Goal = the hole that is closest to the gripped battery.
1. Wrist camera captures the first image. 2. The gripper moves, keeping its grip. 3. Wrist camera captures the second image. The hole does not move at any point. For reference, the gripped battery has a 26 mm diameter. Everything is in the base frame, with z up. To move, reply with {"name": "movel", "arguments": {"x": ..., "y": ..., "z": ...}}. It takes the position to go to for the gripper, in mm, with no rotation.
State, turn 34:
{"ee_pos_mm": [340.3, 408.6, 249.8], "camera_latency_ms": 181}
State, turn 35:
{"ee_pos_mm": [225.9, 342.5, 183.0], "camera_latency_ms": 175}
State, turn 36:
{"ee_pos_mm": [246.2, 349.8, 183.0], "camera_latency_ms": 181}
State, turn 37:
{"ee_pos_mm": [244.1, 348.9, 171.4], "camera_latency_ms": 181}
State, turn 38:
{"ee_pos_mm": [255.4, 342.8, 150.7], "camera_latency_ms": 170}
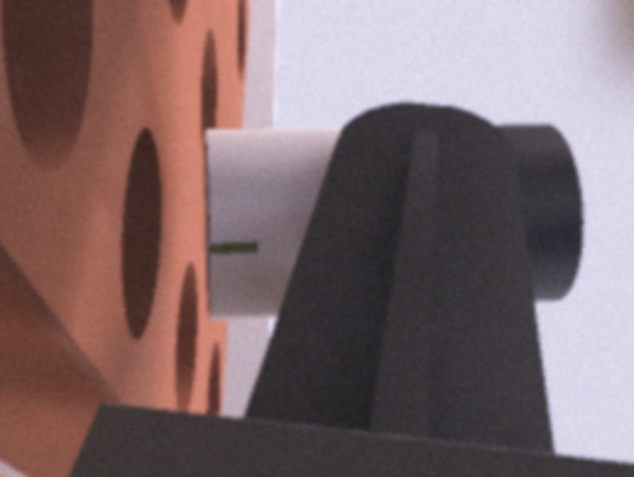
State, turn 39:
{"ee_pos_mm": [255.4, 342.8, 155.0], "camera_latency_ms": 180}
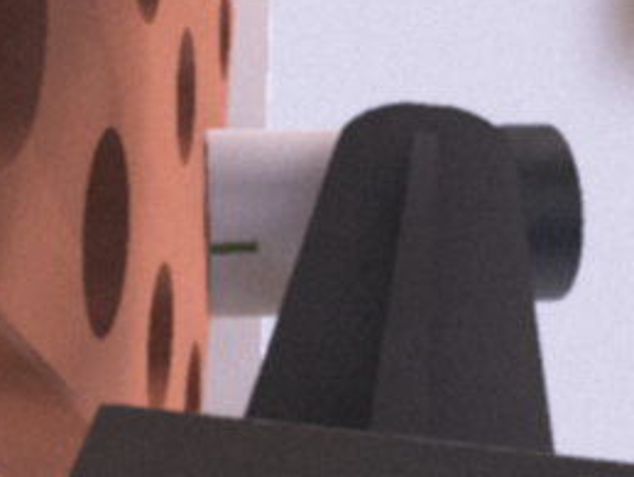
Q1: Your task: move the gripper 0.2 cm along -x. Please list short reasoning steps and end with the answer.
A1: Now at [255.4, 342.8, 155.0]
Move by [-2.0, 0.0, 0.0]
x: 255.4 - 2.0 = 253.4
y: 342.8 + 0.0 = 342.8
z: 155.0 + 0.0 = 155.0
So: {"name": "movel", "arguments": {"x": 253.4, "y": 342.8, "z": 155.0}}

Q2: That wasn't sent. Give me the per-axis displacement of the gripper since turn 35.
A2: [29.5, 0.3, -28.0]
